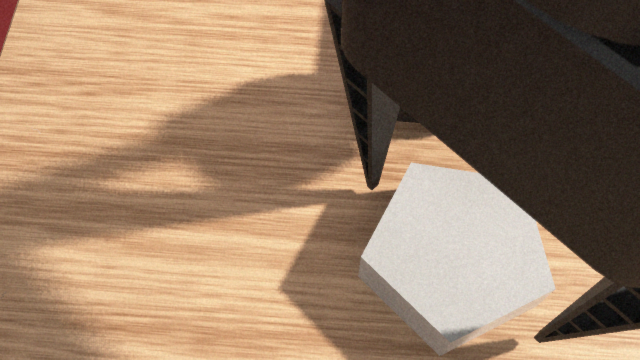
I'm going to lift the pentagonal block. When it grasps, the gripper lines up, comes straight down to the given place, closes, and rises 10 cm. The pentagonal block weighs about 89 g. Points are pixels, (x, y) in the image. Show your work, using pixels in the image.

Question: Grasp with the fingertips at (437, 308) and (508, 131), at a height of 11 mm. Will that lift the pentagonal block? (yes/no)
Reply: Way in: a finger hits the pentagonal block at (448, 301).
Answer: no
